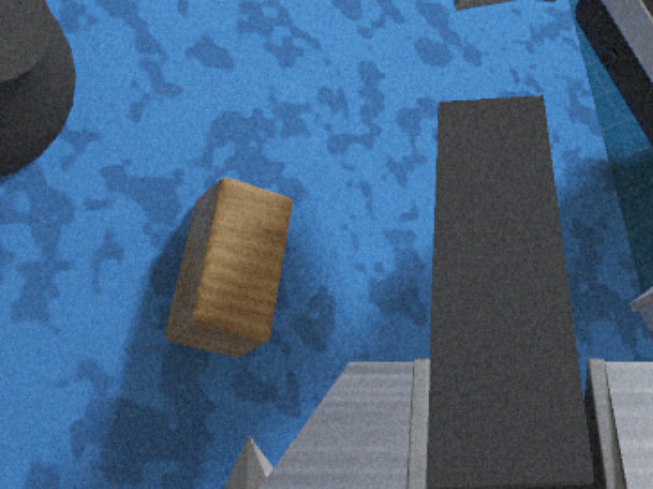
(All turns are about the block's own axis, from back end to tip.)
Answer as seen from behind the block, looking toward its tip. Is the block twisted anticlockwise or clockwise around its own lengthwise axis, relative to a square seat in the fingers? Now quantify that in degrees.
4° anticlockwise
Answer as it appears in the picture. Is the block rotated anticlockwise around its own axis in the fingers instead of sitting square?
yes
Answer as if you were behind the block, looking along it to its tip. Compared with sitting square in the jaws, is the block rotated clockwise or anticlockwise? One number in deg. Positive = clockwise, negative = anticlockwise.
-4
